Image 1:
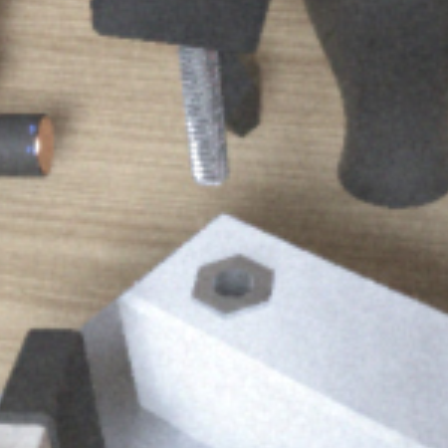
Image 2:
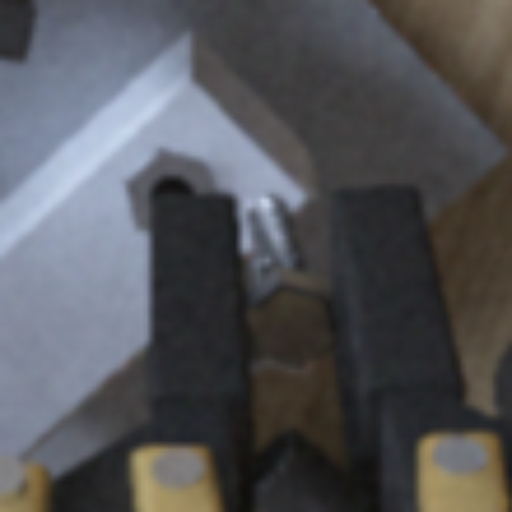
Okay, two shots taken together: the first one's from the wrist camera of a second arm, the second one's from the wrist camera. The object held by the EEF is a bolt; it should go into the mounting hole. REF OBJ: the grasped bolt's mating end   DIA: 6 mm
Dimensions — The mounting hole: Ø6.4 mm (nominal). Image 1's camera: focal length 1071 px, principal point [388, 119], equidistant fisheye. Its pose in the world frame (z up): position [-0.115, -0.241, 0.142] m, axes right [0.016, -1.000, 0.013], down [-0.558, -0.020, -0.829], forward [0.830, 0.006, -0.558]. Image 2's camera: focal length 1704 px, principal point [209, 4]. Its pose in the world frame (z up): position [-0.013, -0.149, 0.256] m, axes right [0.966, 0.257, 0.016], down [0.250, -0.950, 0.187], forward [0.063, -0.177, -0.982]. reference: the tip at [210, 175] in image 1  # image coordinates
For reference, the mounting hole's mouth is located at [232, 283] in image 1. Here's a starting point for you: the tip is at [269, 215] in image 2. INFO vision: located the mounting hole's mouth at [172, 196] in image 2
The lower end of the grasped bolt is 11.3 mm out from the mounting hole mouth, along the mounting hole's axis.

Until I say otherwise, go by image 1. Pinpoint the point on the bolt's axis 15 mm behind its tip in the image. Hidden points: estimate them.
[202, 92]

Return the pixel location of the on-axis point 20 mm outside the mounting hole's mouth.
[222, 177]

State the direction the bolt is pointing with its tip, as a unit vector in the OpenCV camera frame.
[-0.01, 0.83, 0.55]

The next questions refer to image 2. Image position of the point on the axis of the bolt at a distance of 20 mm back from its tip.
[279, 266]

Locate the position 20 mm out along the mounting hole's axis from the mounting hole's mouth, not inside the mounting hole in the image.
[171, 244]

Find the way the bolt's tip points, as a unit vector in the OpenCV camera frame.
[-0.02, -0.19, 0.98]

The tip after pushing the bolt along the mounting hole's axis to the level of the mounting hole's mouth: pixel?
[265, 189]

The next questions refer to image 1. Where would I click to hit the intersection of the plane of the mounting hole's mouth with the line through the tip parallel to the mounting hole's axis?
[216, 231]

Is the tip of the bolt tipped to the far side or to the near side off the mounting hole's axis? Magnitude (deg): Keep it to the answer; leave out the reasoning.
1° to the near side

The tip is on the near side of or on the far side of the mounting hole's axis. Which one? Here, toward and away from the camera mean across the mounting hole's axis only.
far side
